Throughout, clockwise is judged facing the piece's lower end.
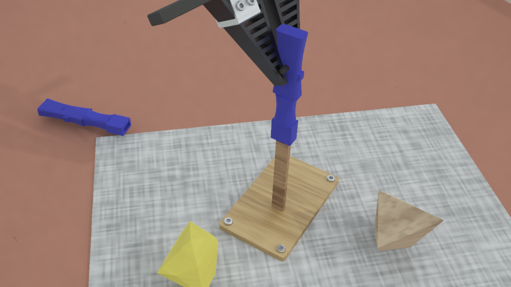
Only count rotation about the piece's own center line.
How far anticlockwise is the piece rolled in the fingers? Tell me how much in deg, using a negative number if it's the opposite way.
-10
